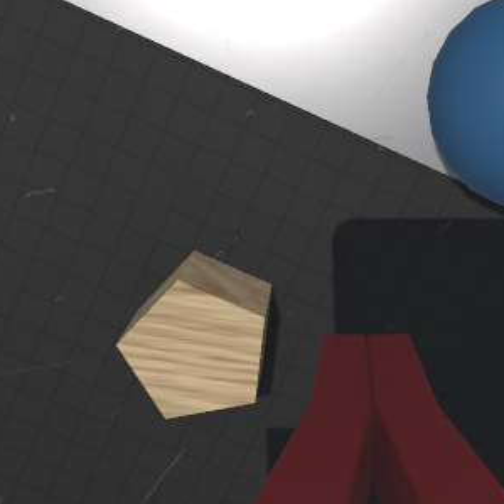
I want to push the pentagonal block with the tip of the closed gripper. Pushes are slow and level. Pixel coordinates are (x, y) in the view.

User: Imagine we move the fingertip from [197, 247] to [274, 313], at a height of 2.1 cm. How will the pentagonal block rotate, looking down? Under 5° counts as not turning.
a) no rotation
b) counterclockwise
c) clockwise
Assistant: c
